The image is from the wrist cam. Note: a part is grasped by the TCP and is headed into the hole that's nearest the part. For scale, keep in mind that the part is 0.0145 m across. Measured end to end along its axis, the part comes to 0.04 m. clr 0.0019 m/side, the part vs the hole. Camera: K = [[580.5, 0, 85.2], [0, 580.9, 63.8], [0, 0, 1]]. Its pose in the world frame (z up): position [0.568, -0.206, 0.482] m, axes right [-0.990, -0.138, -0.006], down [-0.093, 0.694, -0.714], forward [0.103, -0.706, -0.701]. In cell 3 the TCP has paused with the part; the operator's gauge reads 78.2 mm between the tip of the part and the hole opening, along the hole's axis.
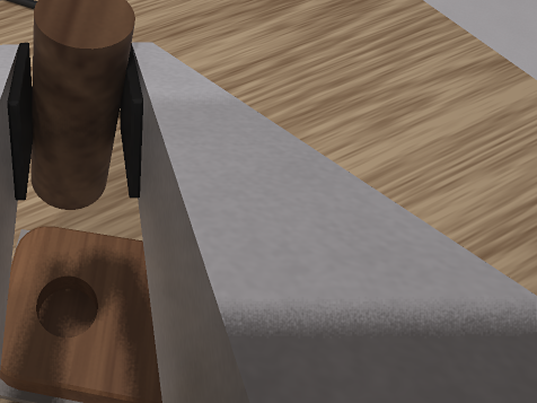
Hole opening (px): (67, 305)
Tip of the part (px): (68, 176)
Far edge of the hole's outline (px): (65, 276)
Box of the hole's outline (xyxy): [36, 276, 98, 337]
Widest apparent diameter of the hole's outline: 63 px
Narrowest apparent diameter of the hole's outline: 61 px
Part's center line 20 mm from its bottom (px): (75, 106)
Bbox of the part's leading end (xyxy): [31, 146, 106, 209]
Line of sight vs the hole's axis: 23°
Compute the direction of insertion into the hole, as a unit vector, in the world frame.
[0.00, 0.00, -1.00]
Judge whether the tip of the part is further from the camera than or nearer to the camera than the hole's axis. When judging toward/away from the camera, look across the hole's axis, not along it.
Nearer
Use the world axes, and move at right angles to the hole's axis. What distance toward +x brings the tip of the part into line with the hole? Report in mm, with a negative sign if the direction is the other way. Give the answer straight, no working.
3.9
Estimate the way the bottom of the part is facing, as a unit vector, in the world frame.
[0.08, 0.02, -1.00]
